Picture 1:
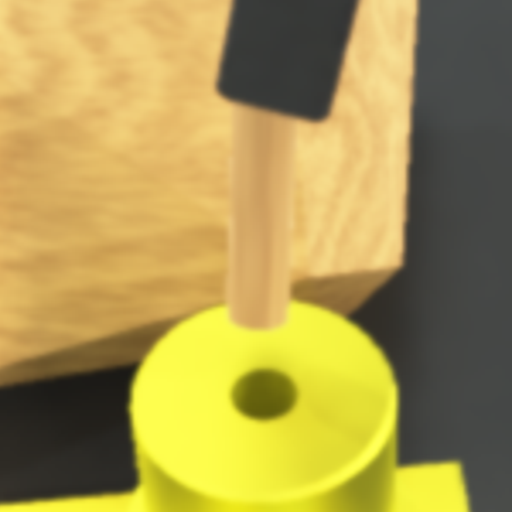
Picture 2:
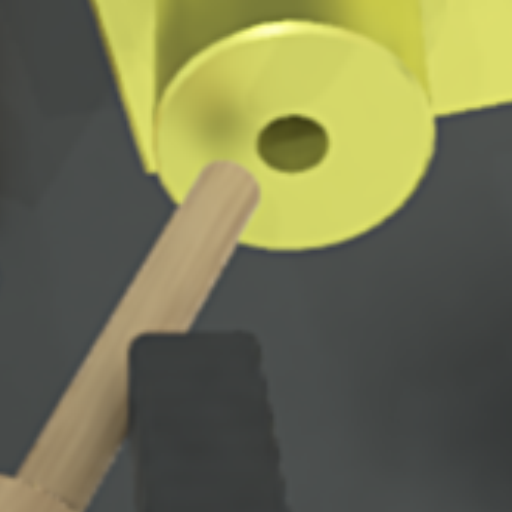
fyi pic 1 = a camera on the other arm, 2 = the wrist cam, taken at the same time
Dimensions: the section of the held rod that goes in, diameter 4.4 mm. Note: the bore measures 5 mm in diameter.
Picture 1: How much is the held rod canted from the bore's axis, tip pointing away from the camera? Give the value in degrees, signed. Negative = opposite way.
-20

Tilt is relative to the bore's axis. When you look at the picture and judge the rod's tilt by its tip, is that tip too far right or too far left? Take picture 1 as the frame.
The tip is too far left.

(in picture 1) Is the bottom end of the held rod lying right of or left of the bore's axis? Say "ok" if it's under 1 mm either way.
ok

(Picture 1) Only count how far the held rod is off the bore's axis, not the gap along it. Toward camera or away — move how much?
4 mm toward the camera.

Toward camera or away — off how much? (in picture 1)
4 mm away from the camera.
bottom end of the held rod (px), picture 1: (257, 316)
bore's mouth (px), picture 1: (263, 394)
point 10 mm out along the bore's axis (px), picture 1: (258, 299)
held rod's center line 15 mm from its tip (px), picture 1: (264, 122)
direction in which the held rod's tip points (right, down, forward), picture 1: [-0.06, 0.83, 0.55]
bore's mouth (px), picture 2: (292, 144)
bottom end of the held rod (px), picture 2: (229, 187)
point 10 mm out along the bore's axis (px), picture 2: (296, 239)
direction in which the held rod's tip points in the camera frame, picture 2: [0.36, -0.67, 0.65]
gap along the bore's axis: 3 mm
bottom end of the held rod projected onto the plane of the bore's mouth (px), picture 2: (229, 155)
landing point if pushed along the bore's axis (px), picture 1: (259, 348)
